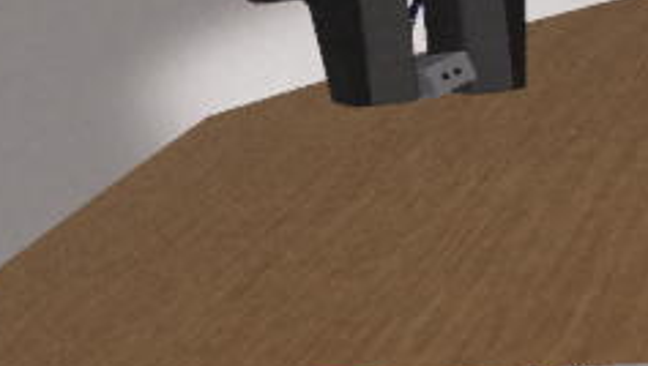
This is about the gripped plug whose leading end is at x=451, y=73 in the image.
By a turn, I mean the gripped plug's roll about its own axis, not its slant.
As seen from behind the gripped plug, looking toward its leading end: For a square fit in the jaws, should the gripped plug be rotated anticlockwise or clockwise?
anticlockwise
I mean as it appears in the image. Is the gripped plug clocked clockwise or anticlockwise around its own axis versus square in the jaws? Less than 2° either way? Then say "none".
anticlockwise
